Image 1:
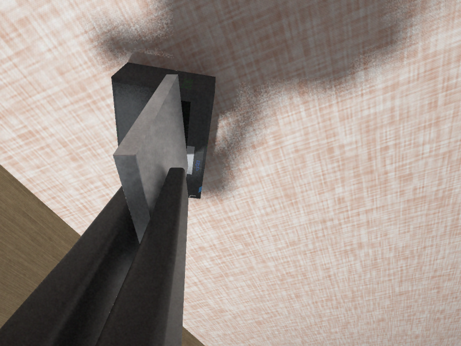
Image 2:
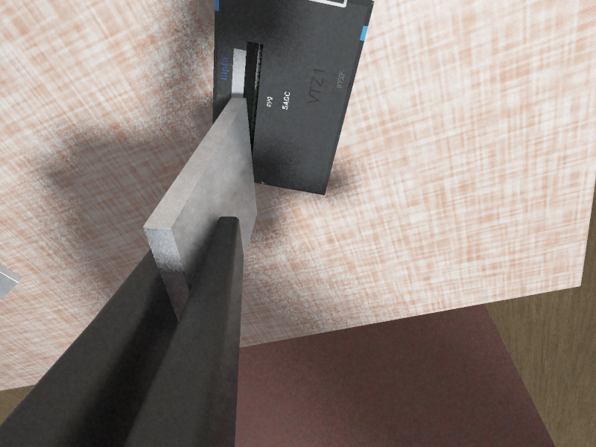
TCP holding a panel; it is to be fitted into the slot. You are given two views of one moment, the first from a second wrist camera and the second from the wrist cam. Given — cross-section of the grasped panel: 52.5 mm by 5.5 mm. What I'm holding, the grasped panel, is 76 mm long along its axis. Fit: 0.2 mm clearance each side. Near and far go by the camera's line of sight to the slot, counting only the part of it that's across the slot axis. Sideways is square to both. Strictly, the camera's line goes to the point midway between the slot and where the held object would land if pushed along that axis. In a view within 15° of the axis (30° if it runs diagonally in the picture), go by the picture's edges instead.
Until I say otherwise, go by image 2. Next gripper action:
Tilt the panel's tail end 2 deg toward the viewer, pivoting on its leading end. Turn it 10 deg clockwise, as seen from its tail end. Move the panel 7 mm to the left and 15 mm toward the viewer. Then slide it straight in.
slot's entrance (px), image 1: (182, 142)
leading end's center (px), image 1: (178, 124)
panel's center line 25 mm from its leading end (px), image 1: (171, 147)
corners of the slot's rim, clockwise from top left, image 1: (179, 100), (190, 101), (184, 177), (175, 176)
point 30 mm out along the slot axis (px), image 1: (175, 172)
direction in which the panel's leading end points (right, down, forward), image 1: [-0.03, -0.57, 0.82]
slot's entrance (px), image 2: (249, 114)
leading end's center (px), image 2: (245, 162)
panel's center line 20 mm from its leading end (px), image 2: (235, 187)
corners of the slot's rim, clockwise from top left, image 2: (247, 41), (263, 44), (250, 172), (237, 169)
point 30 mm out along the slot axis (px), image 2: (233, 142)
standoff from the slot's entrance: 10 mm
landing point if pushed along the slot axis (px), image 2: (250, 152)
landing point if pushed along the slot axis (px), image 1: (180, 117)
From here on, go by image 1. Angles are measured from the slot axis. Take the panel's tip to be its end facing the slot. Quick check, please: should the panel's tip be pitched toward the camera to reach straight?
Yes
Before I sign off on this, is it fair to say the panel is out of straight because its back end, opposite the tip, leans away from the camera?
No
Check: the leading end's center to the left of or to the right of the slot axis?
left
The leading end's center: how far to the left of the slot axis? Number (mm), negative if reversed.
5
